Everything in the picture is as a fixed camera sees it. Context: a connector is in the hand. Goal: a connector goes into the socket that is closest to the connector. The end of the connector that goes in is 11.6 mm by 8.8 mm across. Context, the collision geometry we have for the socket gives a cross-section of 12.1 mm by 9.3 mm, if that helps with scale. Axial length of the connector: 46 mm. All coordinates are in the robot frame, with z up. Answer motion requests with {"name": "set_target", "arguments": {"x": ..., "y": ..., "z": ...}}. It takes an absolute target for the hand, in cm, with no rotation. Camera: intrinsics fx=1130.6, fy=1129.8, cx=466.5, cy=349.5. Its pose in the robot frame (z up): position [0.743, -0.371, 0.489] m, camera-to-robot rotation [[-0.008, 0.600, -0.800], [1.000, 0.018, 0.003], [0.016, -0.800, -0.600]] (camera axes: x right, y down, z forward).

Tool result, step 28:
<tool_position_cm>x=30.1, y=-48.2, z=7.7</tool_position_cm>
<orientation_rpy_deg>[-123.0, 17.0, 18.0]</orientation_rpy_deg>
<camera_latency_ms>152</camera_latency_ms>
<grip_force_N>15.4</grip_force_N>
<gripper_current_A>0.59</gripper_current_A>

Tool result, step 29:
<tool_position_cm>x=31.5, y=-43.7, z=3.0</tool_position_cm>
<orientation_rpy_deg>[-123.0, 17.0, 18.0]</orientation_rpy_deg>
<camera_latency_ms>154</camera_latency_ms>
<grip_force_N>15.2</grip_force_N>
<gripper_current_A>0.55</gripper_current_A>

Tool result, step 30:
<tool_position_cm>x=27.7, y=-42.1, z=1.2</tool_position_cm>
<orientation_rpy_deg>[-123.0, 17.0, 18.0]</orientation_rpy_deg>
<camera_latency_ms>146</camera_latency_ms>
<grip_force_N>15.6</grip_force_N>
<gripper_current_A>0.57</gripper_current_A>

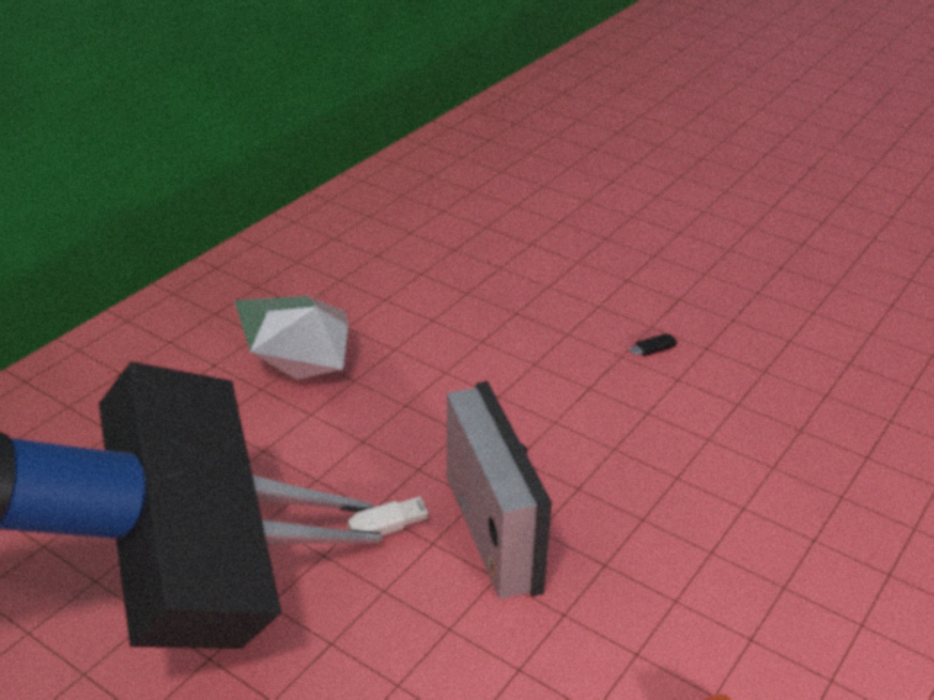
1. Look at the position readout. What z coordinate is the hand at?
1.2 cm

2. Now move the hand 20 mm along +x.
{"name": "set_target", "arguments": {"x": 29.7, "y": -42.1, "z": 1.2}}
